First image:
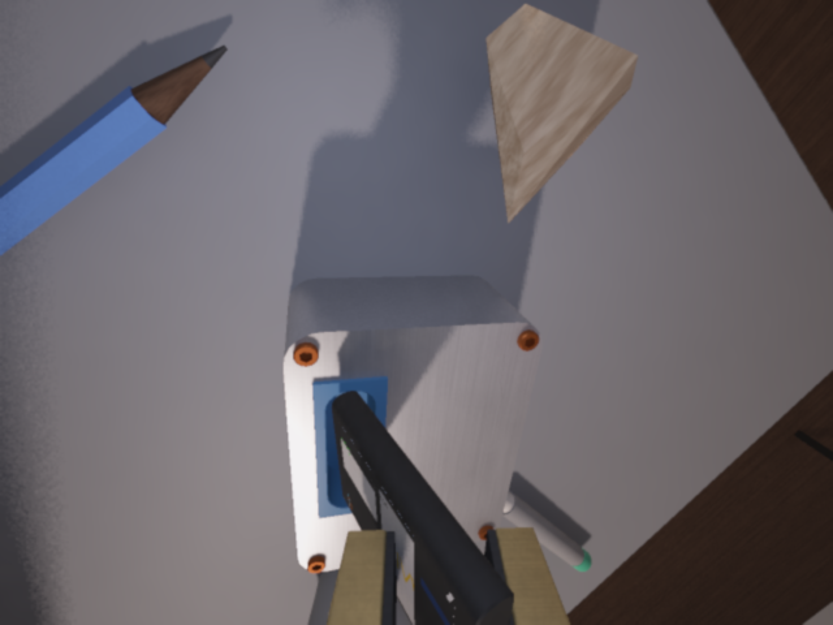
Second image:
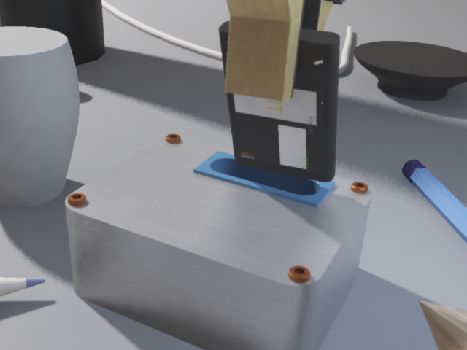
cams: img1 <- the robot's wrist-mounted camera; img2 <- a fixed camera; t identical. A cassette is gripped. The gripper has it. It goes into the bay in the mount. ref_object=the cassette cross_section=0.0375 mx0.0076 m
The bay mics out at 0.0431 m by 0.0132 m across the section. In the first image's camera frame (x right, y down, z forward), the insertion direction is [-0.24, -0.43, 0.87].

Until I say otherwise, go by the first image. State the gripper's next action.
Tilt the cassette's rear end 18° left, pivoting on its leading end. Turn it 5° clockwise, as seen from its rear end. Move the cassette 0.0073 m away from the camera. Then push it straight in.
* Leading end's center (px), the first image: [350, 447]
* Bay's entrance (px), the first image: [350, 454]
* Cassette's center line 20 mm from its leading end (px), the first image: [386, 504]
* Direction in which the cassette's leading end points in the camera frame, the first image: [-0.53, -0.40, 0.75]
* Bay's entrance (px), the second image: [264, 175]
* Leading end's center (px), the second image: [283, 167]
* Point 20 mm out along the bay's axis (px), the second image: [268, 125]
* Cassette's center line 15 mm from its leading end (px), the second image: [282, 135]
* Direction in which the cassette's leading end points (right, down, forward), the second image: [0.09, 0.72, 0.69]
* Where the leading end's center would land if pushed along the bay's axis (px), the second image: [282, 179]
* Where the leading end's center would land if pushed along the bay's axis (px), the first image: [348, 434]
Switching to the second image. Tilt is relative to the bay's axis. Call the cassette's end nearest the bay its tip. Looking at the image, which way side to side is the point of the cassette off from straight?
Right
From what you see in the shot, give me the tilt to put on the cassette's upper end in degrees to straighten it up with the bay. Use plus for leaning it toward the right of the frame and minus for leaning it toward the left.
6°
